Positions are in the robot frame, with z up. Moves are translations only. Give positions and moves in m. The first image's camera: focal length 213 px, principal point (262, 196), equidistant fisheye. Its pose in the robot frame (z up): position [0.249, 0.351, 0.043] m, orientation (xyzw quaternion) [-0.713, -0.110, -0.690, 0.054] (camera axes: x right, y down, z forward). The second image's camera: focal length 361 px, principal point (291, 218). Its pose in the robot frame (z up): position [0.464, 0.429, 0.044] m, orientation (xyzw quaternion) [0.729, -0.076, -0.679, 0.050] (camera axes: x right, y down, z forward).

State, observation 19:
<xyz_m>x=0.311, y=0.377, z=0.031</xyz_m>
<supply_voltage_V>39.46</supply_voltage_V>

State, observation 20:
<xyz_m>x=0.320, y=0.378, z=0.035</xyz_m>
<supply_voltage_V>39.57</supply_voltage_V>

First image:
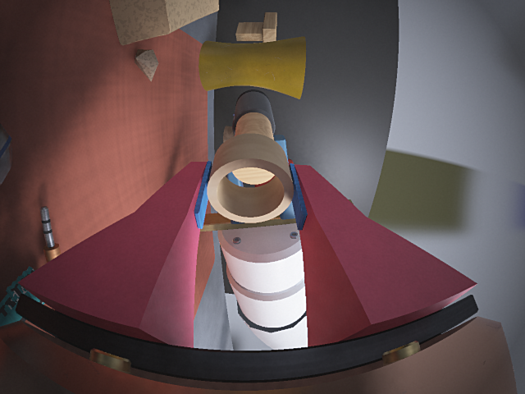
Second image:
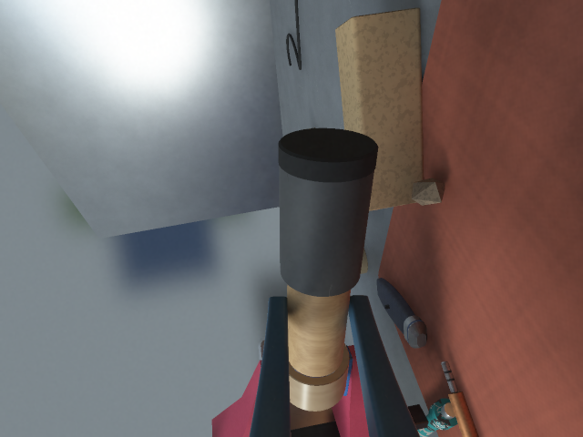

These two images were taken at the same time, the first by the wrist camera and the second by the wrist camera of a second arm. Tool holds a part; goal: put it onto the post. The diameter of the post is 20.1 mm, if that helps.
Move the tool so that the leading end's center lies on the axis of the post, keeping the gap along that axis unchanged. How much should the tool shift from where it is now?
x=0.006, y=-0.004, z=0.002
